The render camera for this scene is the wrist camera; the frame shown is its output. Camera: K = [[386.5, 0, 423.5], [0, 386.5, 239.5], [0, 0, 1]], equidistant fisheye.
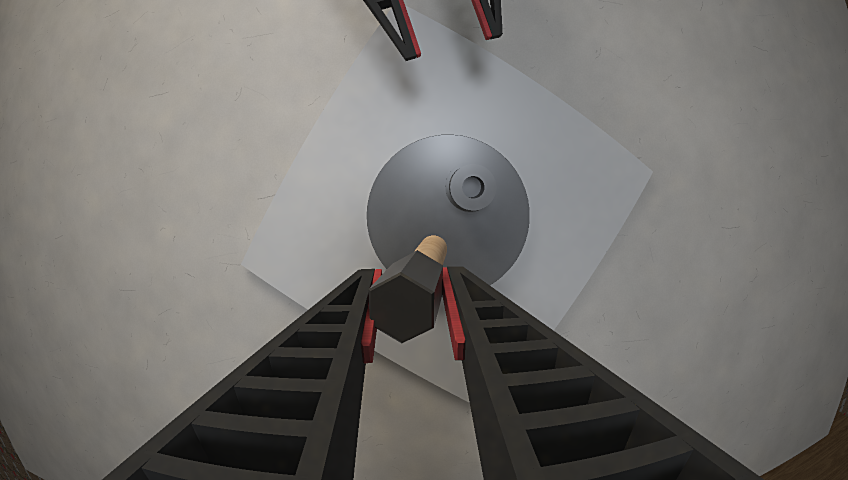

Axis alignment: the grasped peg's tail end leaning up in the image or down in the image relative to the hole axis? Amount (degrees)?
0°
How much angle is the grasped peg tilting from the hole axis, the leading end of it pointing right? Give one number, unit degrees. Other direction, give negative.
5
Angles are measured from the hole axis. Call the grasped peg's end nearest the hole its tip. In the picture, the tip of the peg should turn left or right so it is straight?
left
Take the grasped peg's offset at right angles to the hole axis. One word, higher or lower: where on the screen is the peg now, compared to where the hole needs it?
lower
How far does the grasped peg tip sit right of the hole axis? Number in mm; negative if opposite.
-19.9
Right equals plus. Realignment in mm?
19.9 mm
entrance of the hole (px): (473, 187)
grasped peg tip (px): (433, 249)
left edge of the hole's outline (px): (462, 187)
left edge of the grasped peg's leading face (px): (420, 248)
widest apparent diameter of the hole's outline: 22 px
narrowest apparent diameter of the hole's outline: 22 px
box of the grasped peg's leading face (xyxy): [420, 235, 447, 262]
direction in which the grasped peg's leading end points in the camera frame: [0.12, -0.15, 0.98]
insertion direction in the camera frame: [0.03, -0.15, 0.99]
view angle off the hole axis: 6°
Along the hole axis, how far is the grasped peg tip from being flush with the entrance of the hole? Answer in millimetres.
Hard to tell from nearly end-on: probably 35 to 55 mm. A look from the side would help.
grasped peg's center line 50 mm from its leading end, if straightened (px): (433, 280)
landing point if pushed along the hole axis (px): (433, 234)
